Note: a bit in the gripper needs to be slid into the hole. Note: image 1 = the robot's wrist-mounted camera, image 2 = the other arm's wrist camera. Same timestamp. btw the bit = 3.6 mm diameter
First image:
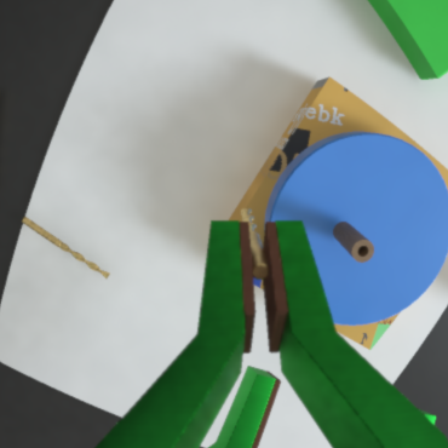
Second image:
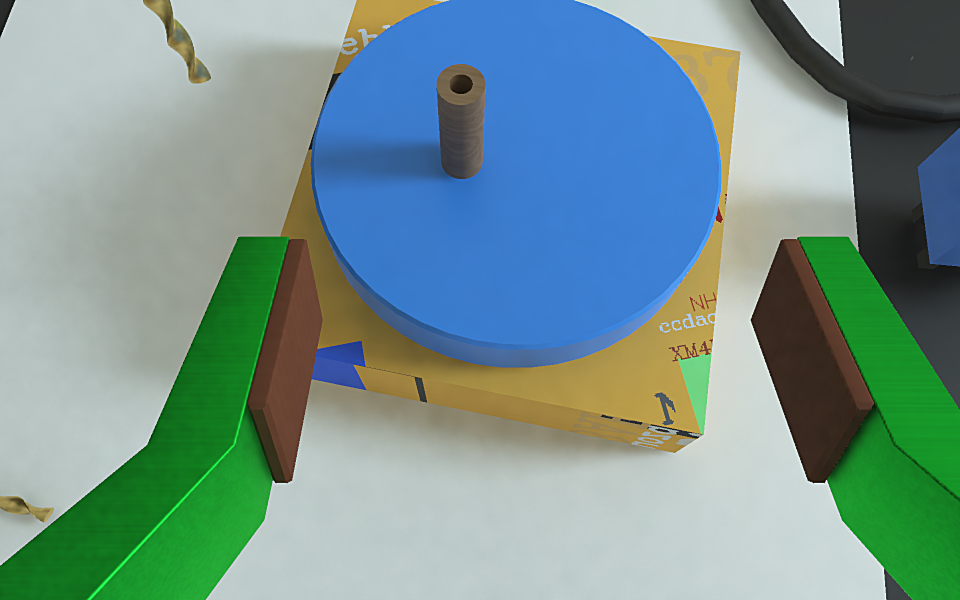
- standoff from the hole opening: 2.0 mm
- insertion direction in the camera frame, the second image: [-0.01, 0.35, 0.94]
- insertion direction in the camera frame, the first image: [-0.01, -0.32, 0.95]
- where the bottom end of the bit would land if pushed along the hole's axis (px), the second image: (204, 86)
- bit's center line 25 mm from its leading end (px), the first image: (251, 233)
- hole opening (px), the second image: (460, 84)
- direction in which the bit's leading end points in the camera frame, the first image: [0.01, -0.33, 0.95]
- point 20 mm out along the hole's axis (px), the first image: (384, 272)
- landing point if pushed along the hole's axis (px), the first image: (245, 209)

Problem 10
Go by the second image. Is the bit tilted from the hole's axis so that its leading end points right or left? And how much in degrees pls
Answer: 1° right

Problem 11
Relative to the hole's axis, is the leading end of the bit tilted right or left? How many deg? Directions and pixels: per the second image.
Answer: 1° right
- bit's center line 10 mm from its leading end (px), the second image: (178, 39)
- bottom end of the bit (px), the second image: (200, 79)
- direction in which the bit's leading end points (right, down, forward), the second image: [0.01, 0.34, 0.94]

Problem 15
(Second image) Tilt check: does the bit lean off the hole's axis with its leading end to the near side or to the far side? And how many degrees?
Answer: 0°
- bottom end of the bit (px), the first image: (246, 211)
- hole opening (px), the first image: (363, 251)
